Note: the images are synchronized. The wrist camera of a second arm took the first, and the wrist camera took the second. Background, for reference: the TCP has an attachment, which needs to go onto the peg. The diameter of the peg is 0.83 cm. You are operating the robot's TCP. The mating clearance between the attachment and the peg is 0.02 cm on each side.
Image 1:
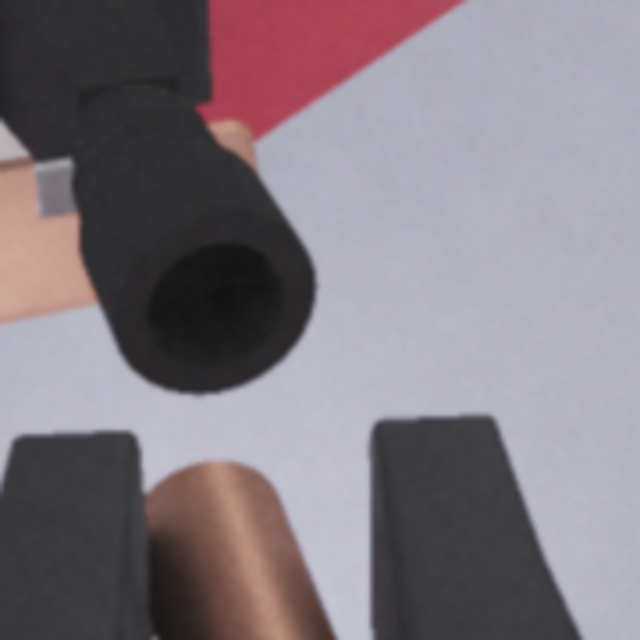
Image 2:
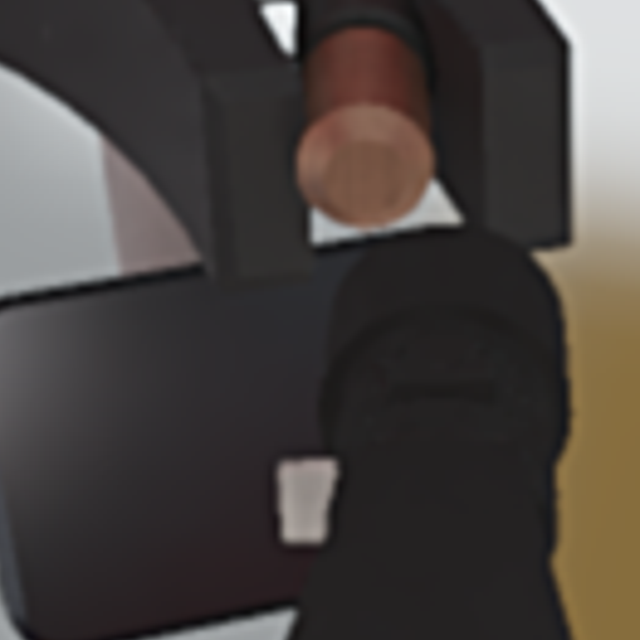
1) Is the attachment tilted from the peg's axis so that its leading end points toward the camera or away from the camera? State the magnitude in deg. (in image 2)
0°
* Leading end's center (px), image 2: (447, 327)
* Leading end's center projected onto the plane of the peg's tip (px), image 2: (438, 219)
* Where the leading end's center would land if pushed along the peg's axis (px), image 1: (277, 448)
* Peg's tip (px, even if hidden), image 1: (200, 506)

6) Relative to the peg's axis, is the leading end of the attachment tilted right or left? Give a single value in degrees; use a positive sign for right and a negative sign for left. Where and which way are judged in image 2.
3

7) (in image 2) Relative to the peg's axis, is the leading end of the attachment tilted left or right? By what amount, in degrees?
3° right
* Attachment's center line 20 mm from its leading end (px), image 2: (442, 511)
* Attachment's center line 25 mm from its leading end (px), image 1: (126, 137)

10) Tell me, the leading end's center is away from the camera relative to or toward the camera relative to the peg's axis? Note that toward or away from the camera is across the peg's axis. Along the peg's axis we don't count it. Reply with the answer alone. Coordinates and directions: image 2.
Away
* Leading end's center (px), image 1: (216, 306)
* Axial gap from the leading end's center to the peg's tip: 1.50 cm
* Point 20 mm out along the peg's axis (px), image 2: (368, 324)
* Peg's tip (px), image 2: (365, 178)
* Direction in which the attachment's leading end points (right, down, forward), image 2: [-0.02, -0.44, 0.90]
